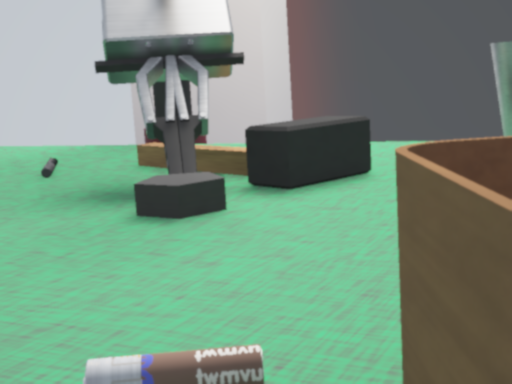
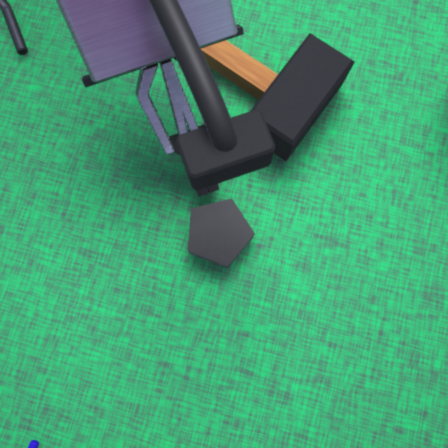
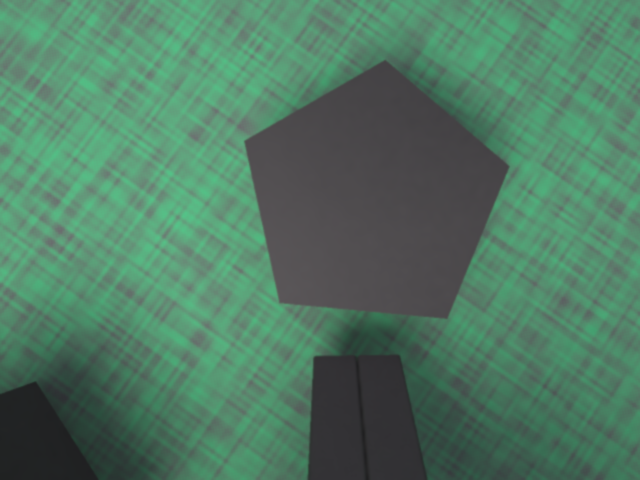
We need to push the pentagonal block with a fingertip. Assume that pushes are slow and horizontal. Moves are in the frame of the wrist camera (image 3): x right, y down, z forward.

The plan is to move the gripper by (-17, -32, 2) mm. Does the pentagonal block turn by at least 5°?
Yes.
